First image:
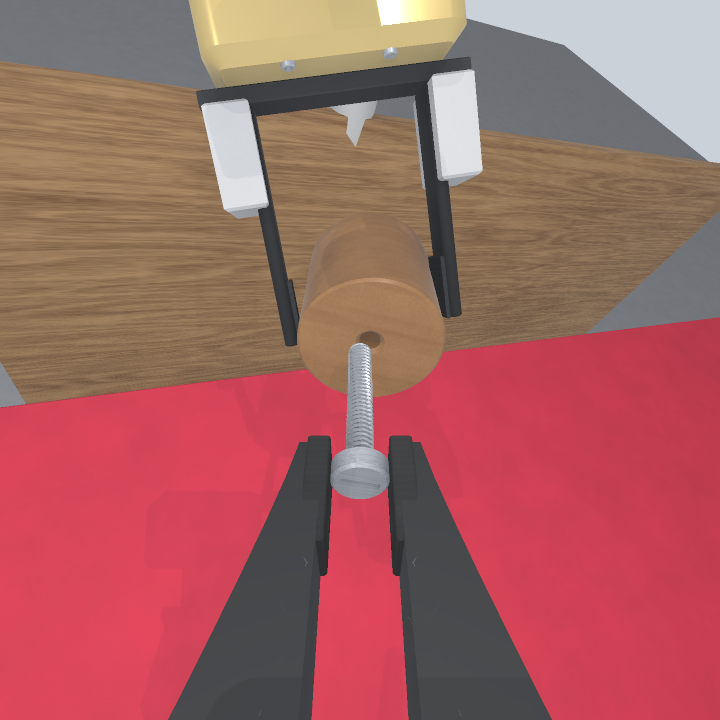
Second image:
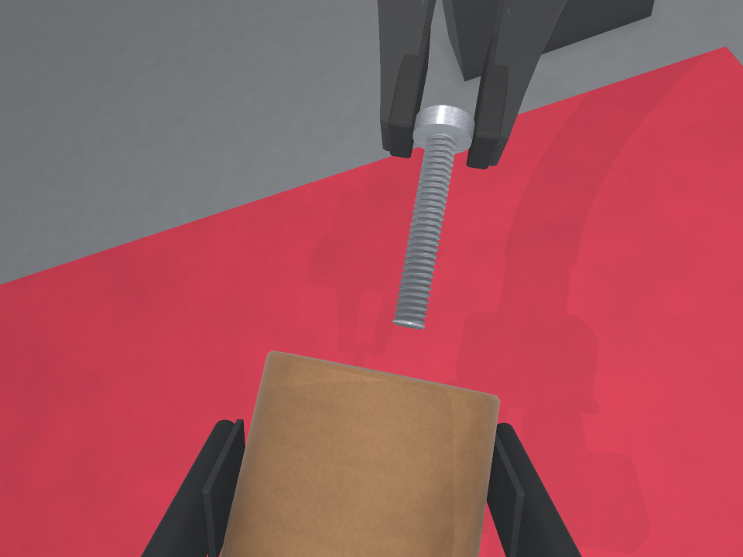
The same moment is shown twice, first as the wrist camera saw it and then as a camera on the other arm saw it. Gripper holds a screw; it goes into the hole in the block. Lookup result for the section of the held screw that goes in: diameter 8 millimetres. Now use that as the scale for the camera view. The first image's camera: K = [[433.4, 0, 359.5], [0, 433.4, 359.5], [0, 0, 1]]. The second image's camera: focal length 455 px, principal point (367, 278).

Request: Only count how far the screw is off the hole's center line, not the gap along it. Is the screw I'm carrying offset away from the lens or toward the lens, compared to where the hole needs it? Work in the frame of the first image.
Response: It's offset toward the lens.
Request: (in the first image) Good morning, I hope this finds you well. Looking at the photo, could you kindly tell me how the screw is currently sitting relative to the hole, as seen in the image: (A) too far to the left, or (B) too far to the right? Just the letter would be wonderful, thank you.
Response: A
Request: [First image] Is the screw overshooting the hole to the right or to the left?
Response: left
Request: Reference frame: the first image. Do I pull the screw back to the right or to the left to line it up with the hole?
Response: right
